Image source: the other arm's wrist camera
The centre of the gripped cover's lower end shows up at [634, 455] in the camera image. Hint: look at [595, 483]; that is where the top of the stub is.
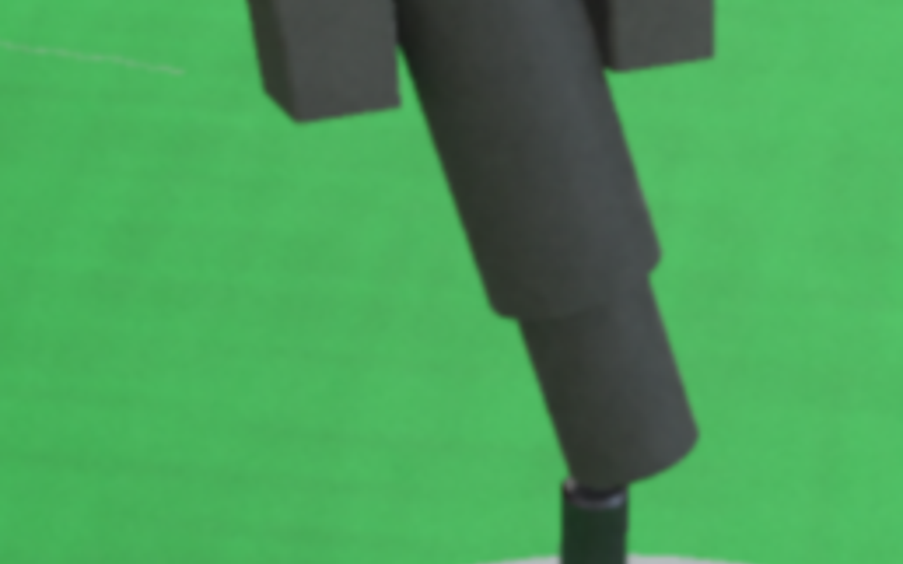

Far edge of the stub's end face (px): [595, 466]
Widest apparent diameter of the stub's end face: 59 px
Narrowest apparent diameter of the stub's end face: 35 px
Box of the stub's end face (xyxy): [565, 466, 624, 501]
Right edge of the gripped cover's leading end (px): [701, 437]
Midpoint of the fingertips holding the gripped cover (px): [489, 74]
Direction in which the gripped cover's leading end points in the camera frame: [0.29, 0.85, 0.43]
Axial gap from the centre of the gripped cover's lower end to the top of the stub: 3.0 mm
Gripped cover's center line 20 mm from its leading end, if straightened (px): [642, 220]
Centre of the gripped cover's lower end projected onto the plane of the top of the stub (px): [633, 488]
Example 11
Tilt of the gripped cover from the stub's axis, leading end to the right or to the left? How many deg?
18° right
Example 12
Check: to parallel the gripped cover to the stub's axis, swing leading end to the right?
No
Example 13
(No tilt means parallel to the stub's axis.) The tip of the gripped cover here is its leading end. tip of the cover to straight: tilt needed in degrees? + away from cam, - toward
+11°
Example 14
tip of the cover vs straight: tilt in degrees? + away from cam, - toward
-11°
